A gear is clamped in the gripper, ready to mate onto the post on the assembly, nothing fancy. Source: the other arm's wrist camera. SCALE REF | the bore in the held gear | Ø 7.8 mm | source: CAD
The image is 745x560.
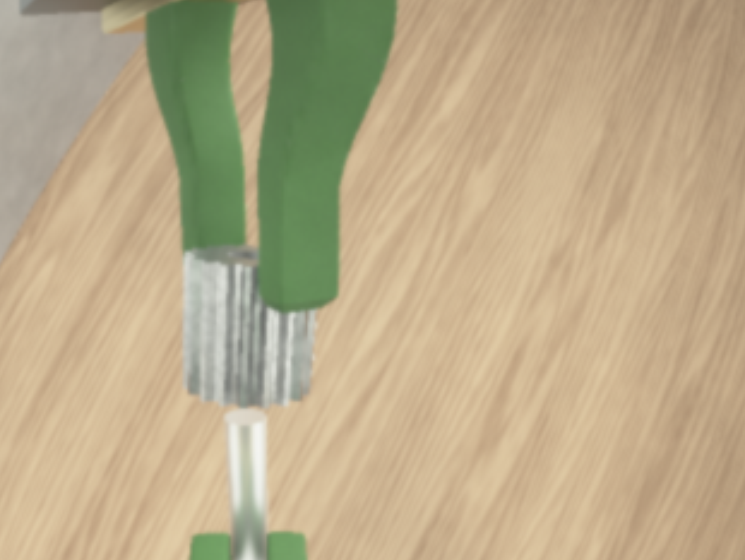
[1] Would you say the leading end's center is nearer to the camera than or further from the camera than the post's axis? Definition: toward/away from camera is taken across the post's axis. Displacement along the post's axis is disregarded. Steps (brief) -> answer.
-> Leading end at (246, 385), post at (245, 416)
Gap along the axis ≈ 7.0 mm
Pushed straight on, it lands at (248, 423)
Its miss has a component of 6.3 px nearer to the camera
Scale that way ≈ 2.33 px/mm
Offset = 6.3 / 2.33 = 2.7 mm
So: Nearer
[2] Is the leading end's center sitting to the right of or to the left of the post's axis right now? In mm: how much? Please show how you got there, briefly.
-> Leading end at (246, 385), post at (245, 416)
Gap along the axis ≈ 7.0 mm
Pushed straight on, it lands at (248, 423)
Its miss has a component of 2.6 px to the right
Scale that way ≈ 5.79 px/mm
Offset = 2.6 / 5.79 = 0.4 mm
So: Right, 0.4 mm
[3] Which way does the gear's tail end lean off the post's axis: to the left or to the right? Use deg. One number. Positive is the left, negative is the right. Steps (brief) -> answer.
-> Leading end at (246, 385)
20 mm back along its center line: (251, 267)
If it were straight, that would be at (243, 267)
The difference has a component of 7.9 px to the right
At about 6.38 px/mm, that's 7.9 / 6.38 = 1.2 mm
Its tail end leans asin(1.2 / 20) = 3° that way, so its leading end points to the left
So: -3
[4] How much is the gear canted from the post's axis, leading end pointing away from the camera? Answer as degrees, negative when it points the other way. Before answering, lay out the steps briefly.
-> Leading end at (246, 385)
20 mm back along its center line: (251, 267)
If it were straight, that would be at (243, 267)
The difference has a component of 0.4 px further from the camera
At about 1.26 px/mm, that's 0.4 / 1.26 = 0.3 mm
Its tail end leans asin(0.3 / 20) = 1° that way, so its leading end points nearer to the camera
So: -1
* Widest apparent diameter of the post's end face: 42 px
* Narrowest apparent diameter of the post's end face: 17 px
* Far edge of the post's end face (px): (245, 408)
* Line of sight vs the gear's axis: 70°
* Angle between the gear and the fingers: 4°
